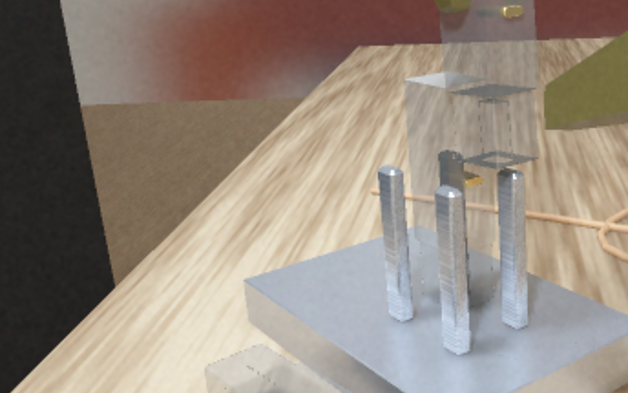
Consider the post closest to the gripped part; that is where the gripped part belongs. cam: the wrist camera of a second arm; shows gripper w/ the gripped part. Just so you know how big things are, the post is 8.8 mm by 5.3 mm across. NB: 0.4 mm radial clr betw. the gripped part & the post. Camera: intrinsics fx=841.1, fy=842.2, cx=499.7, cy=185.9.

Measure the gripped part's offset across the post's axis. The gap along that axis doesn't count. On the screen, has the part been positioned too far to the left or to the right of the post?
It has been positioned too far to the left.
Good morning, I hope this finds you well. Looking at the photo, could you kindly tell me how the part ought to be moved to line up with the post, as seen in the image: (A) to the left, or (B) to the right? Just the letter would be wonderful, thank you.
B
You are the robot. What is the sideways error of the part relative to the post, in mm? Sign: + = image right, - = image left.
-3.8 mm
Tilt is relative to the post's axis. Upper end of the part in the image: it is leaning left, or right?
left
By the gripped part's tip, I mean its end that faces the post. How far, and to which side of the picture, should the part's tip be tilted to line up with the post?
2° to the left
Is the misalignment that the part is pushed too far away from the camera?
Yes
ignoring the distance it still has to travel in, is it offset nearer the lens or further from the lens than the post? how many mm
further from the lens, 3.2 mm
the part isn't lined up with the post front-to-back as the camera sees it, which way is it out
back, away from the camera
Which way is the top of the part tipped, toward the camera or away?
away
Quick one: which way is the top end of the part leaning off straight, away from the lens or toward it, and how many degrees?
Away from the lens, 3°
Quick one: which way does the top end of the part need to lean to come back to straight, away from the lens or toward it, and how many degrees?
Toward the lens, 3°
